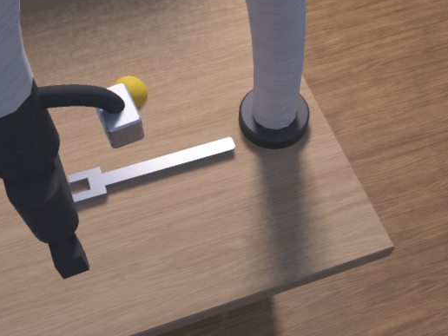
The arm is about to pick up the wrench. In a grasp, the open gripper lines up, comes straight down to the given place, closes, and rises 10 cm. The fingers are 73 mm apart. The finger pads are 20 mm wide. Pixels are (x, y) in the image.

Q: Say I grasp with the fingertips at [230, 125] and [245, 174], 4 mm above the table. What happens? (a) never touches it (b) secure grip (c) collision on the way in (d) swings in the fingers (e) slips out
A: d
